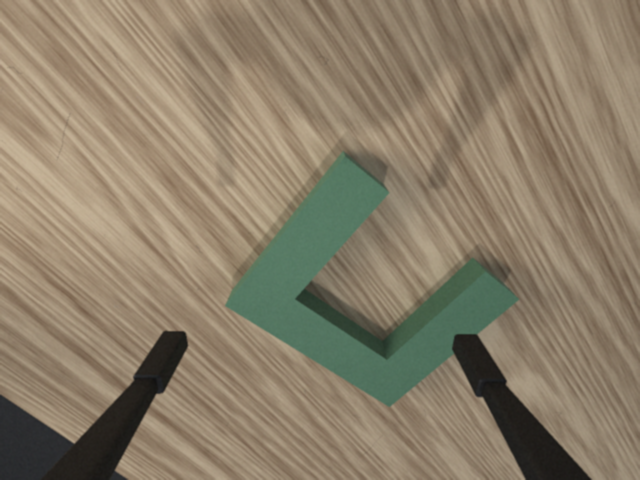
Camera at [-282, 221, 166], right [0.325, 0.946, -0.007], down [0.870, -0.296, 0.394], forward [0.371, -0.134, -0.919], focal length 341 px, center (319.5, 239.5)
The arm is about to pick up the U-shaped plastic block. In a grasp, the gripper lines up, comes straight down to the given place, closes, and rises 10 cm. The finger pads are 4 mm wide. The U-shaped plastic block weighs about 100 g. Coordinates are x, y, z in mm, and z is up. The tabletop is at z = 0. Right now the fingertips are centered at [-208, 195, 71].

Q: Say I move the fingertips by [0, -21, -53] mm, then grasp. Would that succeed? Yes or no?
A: No

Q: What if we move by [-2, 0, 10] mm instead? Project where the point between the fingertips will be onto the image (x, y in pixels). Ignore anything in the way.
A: [318, 356]

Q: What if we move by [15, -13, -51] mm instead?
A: [305, 301]

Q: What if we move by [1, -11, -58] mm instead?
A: [300, 271]
